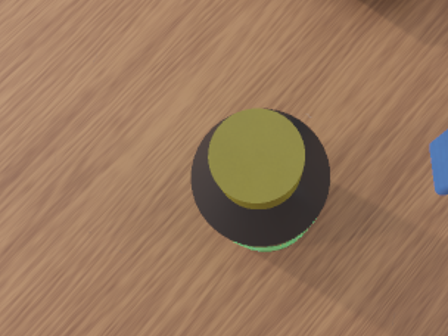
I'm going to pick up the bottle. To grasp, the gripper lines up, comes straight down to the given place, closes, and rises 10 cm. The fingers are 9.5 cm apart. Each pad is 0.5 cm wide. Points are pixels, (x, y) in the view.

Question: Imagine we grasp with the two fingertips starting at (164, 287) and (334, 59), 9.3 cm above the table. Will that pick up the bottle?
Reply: Yes
